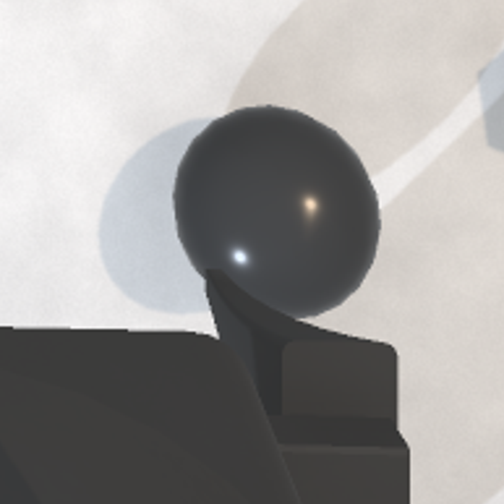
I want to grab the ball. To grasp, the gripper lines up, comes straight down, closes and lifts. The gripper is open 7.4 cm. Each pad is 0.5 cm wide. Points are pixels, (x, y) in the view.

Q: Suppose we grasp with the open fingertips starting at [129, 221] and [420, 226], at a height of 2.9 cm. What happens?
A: It's held firmly, and lifts cleanly.
